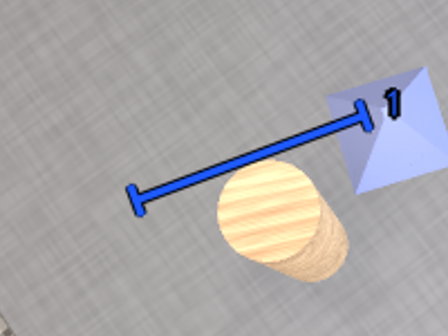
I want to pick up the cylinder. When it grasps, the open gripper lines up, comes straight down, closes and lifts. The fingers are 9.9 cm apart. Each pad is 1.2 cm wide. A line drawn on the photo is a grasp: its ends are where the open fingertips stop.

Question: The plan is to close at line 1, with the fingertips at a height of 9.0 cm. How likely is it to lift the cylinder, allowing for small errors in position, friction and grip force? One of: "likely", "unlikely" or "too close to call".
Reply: unlikely
